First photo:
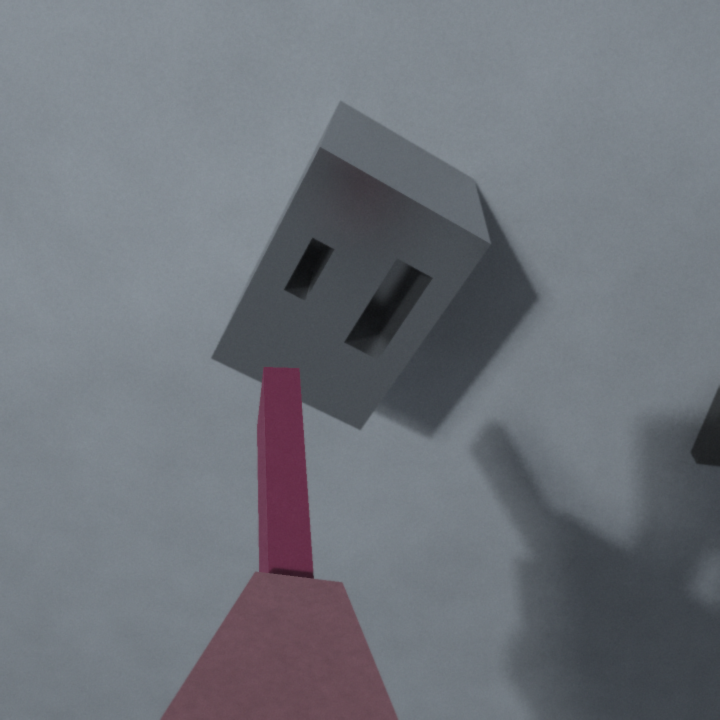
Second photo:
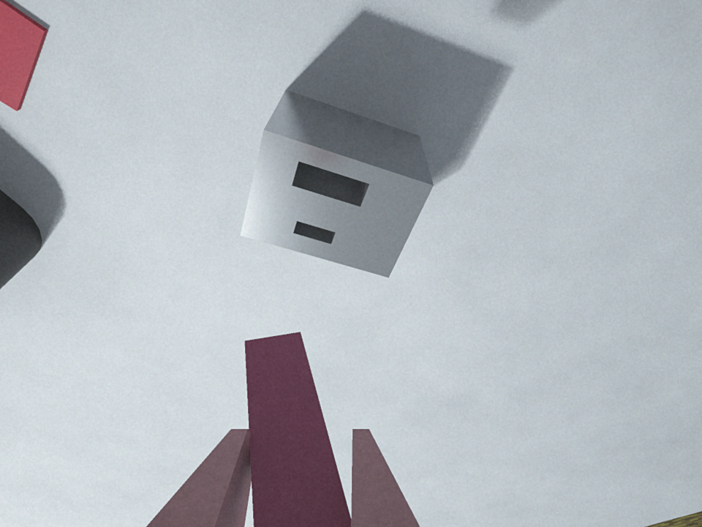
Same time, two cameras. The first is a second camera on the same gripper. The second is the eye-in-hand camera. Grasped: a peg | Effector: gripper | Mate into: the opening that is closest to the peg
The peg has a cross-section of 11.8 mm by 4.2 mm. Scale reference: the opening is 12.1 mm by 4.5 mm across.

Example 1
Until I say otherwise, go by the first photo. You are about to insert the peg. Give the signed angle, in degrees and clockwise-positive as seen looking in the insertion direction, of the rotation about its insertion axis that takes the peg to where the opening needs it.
+19°

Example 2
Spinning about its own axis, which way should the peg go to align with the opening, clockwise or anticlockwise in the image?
It should go clockwise.

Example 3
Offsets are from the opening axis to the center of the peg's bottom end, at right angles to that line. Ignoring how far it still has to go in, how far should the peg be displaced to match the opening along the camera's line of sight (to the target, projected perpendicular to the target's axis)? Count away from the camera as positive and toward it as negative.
+4.2 mm

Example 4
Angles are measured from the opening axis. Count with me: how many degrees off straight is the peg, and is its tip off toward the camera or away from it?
14 degrees, toward the camera.

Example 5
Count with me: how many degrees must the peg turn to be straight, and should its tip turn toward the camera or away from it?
14 degrees, away from the camera.

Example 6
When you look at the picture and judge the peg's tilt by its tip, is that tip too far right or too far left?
The tip is too far left.

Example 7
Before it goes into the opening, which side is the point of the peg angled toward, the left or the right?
It's angled toward the left.

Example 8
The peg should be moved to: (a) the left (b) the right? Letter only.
a
